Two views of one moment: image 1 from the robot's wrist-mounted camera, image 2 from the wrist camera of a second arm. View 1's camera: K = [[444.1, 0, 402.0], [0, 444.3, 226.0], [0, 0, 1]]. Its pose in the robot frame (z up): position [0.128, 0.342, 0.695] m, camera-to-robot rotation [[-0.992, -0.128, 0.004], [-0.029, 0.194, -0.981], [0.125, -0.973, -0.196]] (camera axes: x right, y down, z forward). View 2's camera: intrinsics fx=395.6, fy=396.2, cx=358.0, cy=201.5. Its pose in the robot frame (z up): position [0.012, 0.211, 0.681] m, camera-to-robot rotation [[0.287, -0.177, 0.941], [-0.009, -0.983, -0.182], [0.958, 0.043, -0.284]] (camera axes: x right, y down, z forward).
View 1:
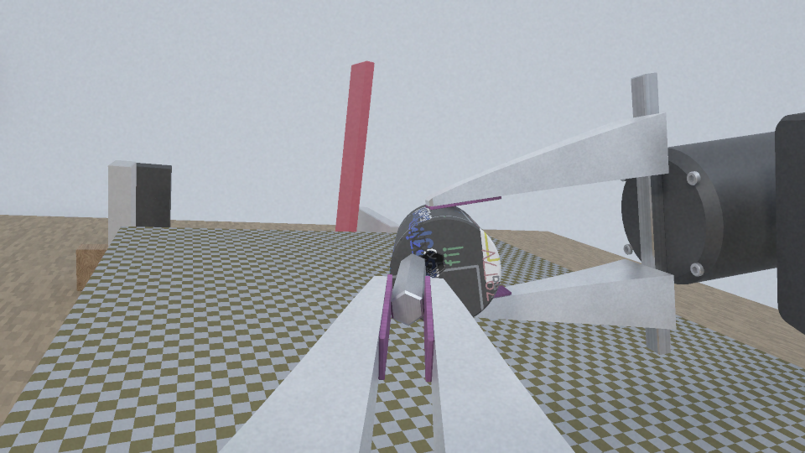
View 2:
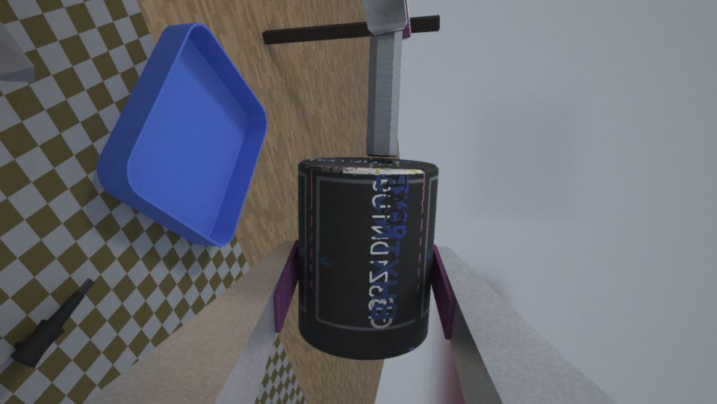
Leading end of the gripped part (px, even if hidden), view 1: (413, 266)
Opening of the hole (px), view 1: (431, 264)
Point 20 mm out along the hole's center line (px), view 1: (434, 281)
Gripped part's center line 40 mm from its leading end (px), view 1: (406, 308)
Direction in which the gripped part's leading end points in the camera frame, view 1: [0.06, -0.16, 0.99]
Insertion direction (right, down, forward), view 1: [0.02, -0.16, 0.99]
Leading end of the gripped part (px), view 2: (381, 156)
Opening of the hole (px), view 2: (380, 161)
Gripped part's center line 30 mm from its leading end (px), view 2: (385, 47)
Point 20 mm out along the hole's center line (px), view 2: (382, 85)
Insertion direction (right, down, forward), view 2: [-0.03, 0.98, 0.19]
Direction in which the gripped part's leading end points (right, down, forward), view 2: [-0.03, 0.99, 0.15]
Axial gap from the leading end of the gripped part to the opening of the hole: 1.0 mm
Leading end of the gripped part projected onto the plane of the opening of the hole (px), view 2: (381, 159)
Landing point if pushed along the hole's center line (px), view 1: (413, 265)
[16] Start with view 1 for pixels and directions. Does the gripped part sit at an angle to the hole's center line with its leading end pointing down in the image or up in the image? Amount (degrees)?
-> 0°
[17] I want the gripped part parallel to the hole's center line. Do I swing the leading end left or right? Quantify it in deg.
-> Left, 2°
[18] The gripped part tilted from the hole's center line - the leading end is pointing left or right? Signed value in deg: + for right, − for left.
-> 2
